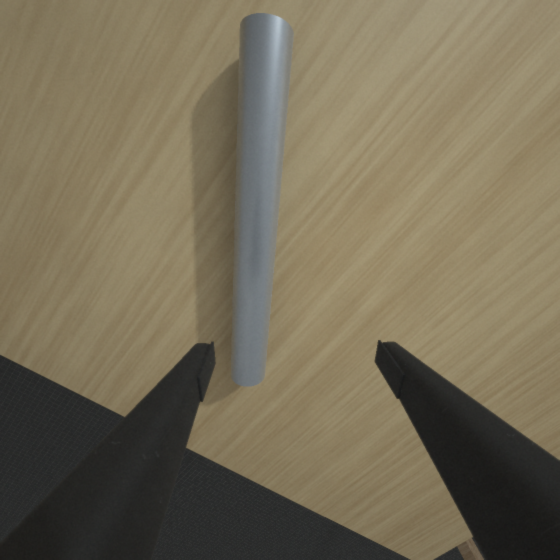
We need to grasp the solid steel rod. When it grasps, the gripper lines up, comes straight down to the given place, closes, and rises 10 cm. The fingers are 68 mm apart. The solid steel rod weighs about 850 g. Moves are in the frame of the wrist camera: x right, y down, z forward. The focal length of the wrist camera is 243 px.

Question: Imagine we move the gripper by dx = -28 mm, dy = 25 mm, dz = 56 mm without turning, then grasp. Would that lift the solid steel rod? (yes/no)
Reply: no

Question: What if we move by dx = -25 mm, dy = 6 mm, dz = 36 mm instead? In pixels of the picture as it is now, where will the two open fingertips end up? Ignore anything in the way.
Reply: (186, 344) and (306, 343)

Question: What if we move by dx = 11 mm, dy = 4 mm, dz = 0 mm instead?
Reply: (240, 361) and (400, 359)
